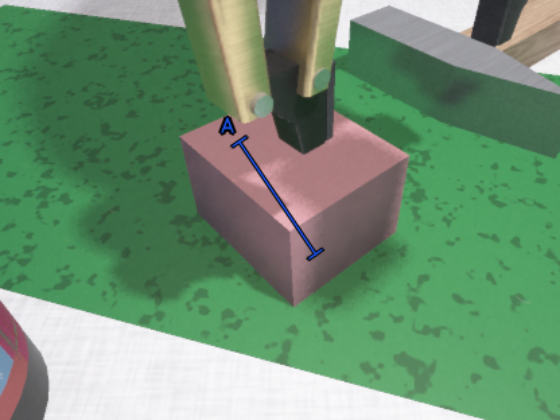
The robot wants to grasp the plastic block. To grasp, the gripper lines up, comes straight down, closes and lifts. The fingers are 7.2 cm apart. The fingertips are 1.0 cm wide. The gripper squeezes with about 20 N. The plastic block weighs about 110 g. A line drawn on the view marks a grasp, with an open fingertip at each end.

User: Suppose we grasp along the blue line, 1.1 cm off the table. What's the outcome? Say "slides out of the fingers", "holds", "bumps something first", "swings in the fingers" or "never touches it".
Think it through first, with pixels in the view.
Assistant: Open fingertips: [239, 141] and [315, 254]
Way in: a finger hits the plastic block at [331, 198].
Answer: bumps something first
